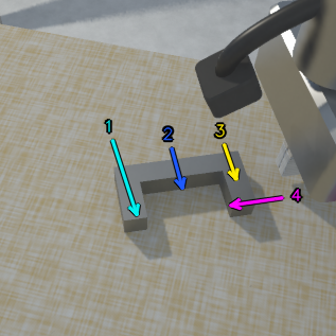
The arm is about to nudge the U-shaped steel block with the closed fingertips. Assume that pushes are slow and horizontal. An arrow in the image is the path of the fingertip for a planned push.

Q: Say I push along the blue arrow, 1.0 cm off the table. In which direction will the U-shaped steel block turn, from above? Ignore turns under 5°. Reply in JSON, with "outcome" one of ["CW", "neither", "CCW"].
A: {"outcome": "neither"}
